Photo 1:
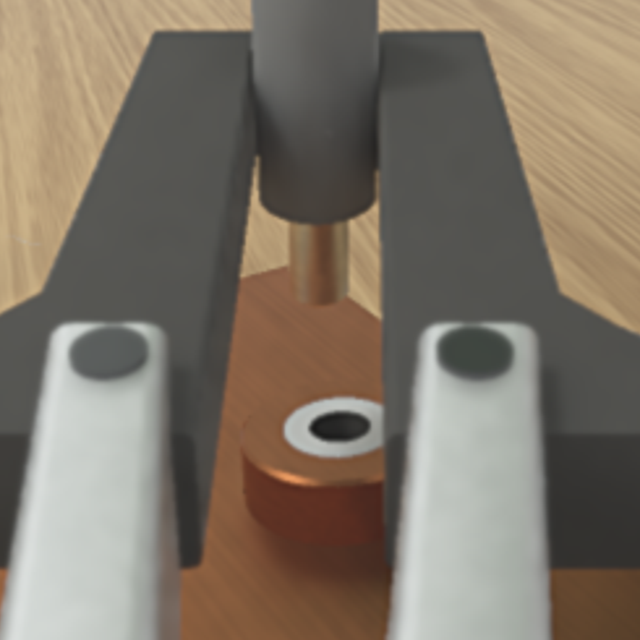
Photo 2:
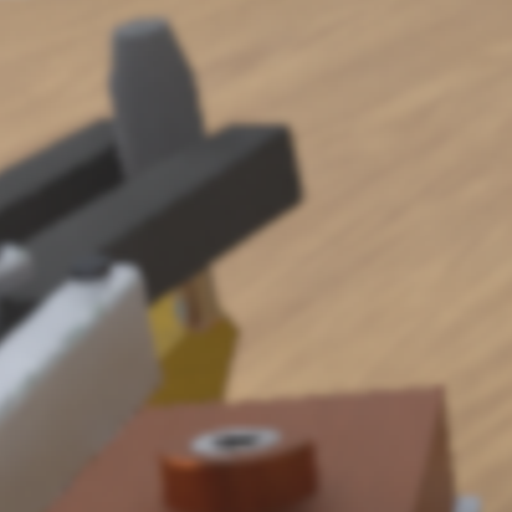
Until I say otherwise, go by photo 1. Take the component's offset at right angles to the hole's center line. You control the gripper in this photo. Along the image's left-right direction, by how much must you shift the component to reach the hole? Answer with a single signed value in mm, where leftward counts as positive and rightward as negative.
-1.3 mm
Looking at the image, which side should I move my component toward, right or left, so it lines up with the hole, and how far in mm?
Right, 1.3 mm
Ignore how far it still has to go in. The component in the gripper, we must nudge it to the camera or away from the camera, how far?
Away from the camera, 2.4 mm.
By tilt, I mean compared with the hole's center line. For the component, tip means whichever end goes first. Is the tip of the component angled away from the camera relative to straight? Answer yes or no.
yes
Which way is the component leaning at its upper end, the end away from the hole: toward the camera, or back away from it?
Toward the camera
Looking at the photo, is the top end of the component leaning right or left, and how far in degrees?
Right, 2°
